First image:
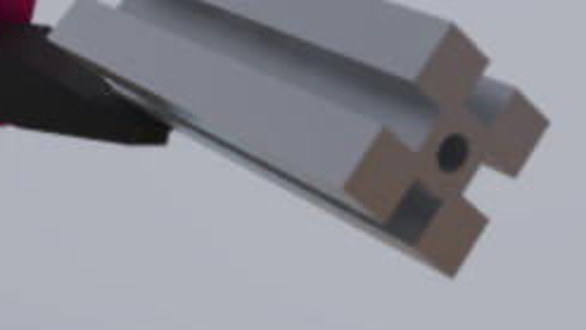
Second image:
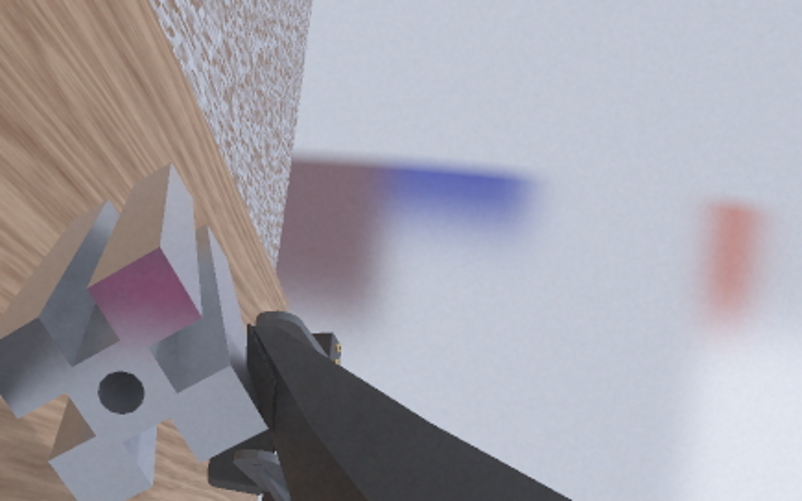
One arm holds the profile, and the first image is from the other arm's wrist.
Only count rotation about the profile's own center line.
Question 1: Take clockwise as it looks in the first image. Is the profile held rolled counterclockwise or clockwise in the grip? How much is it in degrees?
clockwise, 30°

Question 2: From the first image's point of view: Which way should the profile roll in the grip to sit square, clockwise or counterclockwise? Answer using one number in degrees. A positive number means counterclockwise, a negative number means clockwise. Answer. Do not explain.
30

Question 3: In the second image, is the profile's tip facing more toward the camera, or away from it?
away
